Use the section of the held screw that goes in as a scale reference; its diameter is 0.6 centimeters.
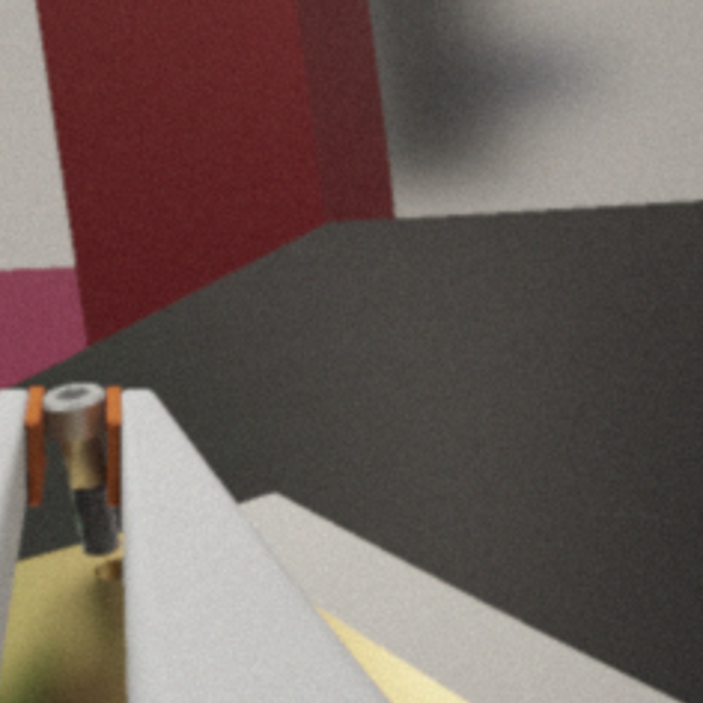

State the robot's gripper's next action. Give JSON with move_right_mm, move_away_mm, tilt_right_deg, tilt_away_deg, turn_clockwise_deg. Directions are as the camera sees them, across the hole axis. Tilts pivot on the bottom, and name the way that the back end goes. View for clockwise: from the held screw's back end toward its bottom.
{"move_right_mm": 2.1, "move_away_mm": -2.3, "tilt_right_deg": 2, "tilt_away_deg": 4, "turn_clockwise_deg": 0}
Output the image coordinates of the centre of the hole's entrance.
(119, 568)
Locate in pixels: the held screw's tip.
(101, 548)
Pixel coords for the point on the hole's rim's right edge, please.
(144, 564)
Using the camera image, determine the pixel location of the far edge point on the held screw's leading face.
(100, 539)
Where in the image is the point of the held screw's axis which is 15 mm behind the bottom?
(83, 456)
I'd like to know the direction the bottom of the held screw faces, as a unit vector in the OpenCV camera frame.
[0.17, 0.97, 0.20]
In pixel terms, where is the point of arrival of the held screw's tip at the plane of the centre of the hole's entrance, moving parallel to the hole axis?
(104, 564)
